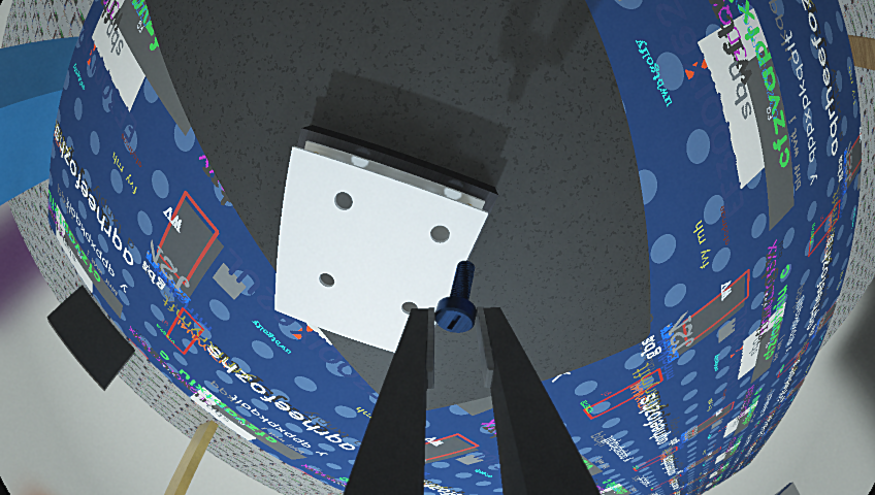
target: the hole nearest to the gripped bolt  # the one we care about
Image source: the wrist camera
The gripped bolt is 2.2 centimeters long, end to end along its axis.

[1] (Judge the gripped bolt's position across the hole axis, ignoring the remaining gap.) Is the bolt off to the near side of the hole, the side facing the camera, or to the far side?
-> far
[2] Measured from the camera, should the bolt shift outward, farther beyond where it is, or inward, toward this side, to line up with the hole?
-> Inward
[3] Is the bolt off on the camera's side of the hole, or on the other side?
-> the other side
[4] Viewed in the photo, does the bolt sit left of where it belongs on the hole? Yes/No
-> No
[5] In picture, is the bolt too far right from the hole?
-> Yes
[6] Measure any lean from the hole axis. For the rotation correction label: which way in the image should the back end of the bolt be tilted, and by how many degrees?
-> Right, 10°
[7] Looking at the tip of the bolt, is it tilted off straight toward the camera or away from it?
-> Toward
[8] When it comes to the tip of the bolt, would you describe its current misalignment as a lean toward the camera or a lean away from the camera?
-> Toward
